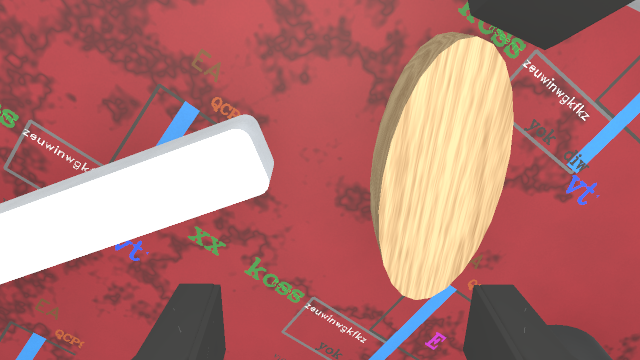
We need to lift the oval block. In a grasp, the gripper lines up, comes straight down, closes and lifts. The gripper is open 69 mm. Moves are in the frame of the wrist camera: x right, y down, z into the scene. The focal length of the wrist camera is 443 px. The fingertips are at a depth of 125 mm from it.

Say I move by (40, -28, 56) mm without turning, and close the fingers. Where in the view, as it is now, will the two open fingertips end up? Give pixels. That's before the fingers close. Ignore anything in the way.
(350, 205) and (518, 206)

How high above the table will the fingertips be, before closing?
24 mm

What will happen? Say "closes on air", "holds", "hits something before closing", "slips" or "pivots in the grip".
holds

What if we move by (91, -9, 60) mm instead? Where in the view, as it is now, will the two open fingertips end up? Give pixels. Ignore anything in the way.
(473, 250) and (636, 250)

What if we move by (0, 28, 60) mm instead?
(254, 339) and (419, 339)

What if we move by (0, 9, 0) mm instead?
(223, 351) and (467, 351)

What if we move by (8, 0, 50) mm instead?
(270, 278) and (445, 279)
